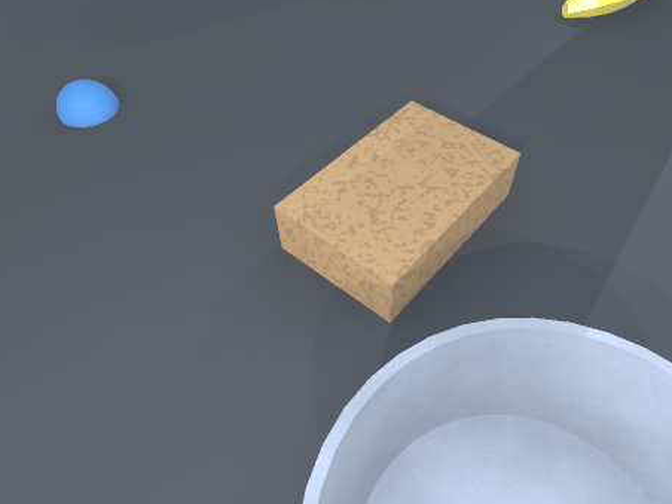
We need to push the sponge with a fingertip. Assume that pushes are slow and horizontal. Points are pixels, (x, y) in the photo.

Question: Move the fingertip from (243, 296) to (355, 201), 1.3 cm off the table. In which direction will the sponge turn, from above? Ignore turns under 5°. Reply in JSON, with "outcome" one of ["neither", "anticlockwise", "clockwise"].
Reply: {"outcome": "clockwise"}
